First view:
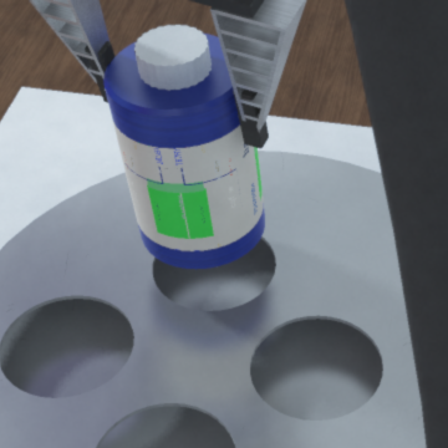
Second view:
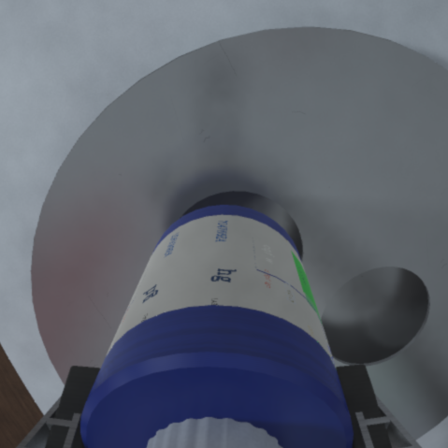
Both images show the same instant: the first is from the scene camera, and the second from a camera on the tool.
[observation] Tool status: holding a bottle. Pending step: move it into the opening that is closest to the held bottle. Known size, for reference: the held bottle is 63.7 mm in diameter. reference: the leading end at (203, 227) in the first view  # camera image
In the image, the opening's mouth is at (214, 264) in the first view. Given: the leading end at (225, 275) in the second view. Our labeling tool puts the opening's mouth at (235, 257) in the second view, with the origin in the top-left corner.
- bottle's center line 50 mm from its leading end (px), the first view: (190, 150)
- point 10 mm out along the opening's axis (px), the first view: (212, 251)
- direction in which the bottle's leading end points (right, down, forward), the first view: [0.00, 0.66, 0.76]
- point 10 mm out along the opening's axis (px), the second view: (236, 266)
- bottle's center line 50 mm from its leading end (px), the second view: (221, 347)
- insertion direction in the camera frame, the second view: [0.00, -0.29, 0.96]
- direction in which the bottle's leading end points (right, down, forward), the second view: [0.05, -0.29, 0.96]
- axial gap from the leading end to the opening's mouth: 23.1 mm
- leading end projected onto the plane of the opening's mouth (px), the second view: (225, 252)
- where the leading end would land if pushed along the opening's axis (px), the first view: (208, 259)
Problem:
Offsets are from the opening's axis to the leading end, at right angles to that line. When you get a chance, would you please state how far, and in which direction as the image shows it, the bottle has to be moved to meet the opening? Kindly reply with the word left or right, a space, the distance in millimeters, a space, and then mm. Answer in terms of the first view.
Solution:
right 3.0 mm
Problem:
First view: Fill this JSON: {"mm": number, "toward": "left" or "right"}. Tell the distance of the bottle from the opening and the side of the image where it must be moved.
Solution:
{"mm": 3.0, "toward": "right"}
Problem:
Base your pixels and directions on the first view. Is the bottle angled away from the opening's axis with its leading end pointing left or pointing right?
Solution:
right
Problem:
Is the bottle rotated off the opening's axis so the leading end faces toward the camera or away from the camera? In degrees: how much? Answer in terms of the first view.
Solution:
toward, 2 deg
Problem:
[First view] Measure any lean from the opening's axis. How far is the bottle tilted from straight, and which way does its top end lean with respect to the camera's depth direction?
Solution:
2 degrees, top end away from the camera
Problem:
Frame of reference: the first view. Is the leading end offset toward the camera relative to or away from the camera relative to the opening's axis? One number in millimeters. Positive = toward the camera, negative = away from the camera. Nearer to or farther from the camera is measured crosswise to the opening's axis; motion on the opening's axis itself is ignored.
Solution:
-4.6
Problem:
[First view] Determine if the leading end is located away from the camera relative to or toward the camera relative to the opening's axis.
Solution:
away
